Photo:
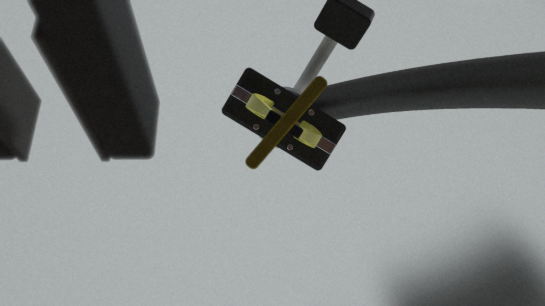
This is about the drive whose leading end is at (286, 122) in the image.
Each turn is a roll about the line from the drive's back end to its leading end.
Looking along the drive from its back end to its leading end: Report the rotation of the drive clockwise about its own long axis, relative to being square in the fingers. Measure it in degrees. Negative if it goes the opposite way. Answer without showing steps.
-9

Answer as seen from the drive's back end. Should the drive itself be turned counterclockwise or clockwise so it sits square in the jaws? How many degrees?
Clockwise, 9 degrees
